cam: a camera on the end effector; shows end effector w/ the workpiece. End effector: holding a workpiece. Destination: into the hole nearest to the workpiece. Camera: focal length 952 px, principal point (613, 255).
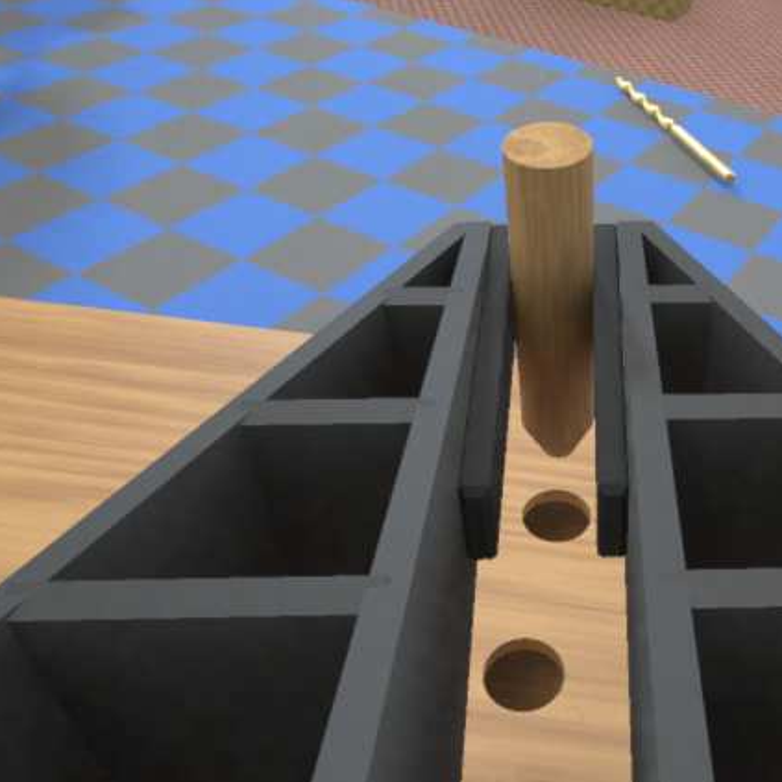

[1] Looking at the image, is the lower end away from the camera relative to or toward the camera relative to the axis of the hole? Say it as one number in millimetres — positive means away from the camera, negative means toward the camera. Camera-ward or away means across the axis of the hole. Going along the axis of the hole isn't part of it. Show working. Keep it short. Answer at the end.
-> Lower end at (559, 445), hole at (523, 673)
Gap along the axis ≈ 29.4 mm
Pushed straight in, it lands at (547, 665)
Its miss has a component of 8.9 px away from the camera
Scale that way ≈ 9.14 px/mm
Offset = 8.9 / 9.14 = 1.0 mm
Final answer: 1.0

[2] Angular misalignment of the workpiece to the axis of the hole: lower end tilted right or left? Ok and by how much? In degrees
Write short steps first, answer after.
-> Lower end at (559, 445)
20 mm back along its center line: (551, 252)
If it were straight, that would be at (569, 239)
The difference has a component of 17.8 px left
At about 14.13 px/mm, that's 17.8 / 14.13 = 1.3 mm
Its upper end leans asin(1.3 / 20) = 4° that way, so its lower end points right
Final answer: right, 4 degrees

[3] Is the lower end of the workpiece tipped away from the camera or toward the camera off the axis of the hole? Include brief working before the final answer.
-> If it were straight, the workpiece would be seen about 47° from end-on
It's seen about 42° from end-on
Its upper end leans 47 - 42 = 5° toward the camera, so its lower end points away from the camera
Final answer: away

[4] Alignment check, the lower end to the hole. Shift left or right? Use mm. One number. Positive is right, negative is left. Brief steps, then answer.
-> Lower end at (559, 445), hole at (523, 673)
Gap along the axis ≈ 29.4 mm
Pushed straight in, it lands at (547, 665)
Its miss has a component of 23.4 px right
Scale that way ≈ 10.17 px/mm
Offset = 23.4 / 10.17 = 2.3 mm
Final answer: -2.3

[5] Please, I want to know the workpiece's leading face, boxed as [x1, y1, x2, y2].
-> [543, 433, 574, 458]

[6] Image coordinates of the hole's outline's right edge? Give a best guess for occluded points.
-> (564, 674)

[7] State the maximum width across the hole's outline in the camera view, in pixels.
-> 82 px

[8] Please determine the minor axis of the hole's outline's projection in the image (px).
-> 73 px

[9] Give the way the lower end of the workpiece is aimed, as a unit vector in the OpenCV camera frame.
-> [-0.01, 0.80, 0.60]

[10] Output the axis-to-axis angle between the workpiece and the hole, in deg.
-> 6 degrees
